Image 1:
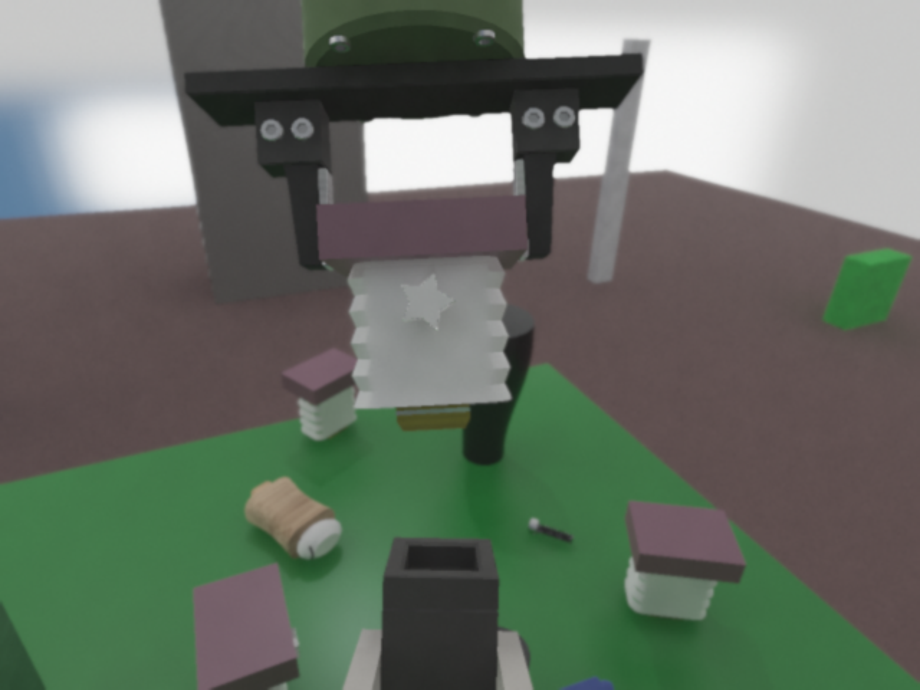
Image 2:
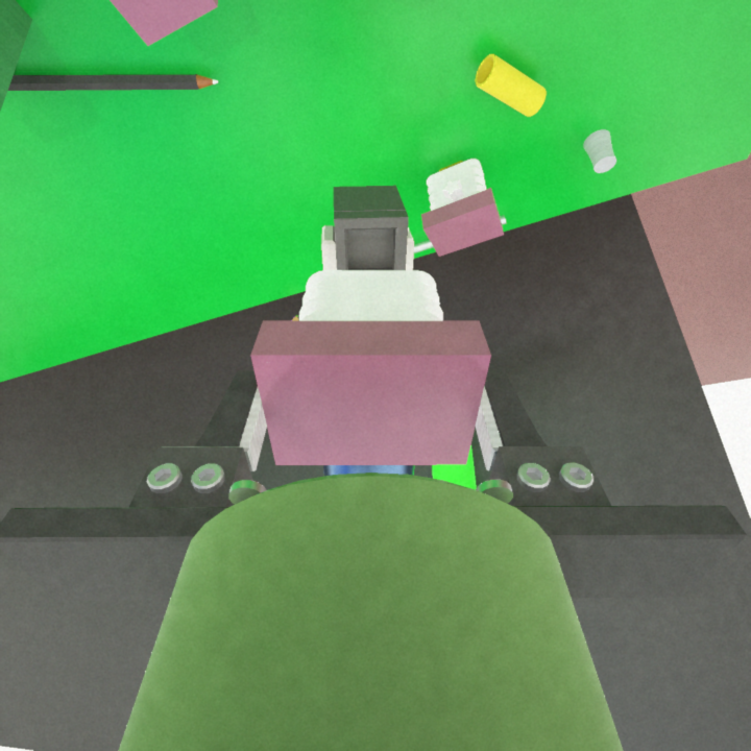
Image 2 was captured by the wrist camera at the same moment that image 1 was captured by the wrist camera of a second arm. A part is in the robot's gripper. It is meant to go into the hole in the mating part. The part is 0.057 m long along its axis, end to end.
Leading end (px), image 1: (434, 425)
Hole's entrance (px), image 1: (441, 555)
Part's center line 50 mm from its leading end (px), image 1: (425, 242)
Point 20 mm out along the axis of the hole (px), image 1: (443, 481)
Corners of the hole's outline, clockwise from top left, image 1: (408, 542), (475, 543), (479, 569), (403, 568)
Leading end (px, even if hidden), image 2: (371, 295)
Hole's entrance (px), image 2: (371, 253)
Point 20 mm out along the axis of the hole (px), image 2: (375, 277)
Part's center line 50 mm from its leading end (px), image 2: (371, 396)
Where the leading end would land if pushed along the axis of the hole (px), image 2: (364, 251)
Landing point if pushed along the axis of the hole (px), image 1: (431, 553)

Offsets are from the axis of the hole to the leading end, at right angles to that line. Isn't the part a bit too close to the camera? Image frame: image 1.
No

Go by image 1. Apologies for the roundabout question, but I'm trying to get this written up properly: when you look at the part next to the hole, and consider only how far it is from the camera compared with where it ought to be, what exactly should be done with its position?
Move it closer to the camera

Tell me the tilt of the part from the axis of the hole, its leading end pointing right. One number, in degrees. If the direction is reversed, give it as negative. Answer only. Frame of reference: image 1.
4.3

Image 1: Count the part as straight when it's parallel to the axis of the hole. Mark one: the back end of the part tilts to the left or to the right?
left

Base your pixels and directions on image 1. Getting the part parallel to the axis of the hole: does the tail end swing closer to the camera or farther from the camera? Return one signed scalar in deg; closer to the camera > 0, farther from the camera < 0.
0.0

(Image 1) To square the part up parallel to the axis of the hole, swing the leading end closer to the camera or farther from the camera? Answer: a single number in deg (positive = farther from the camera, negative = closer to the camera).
0.0

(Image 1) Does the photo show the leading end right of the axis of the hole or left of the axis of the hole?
Left

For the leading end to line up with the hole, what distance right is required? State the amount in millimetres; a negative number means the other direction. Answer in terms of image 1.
2.7

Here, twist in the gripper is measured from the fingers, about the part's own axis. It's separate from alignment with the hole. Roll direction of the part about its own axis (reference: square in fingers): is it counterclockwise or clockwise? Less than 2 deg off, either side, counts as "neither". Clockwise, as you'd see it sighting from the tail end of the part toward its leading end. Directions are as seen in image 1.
neither

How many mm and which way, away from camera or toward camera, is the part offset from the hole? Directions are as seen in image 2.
1.4 mm toward the camera.

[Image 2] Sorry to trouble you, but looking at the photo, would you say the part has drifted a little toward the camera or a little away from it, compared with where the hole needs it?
toward
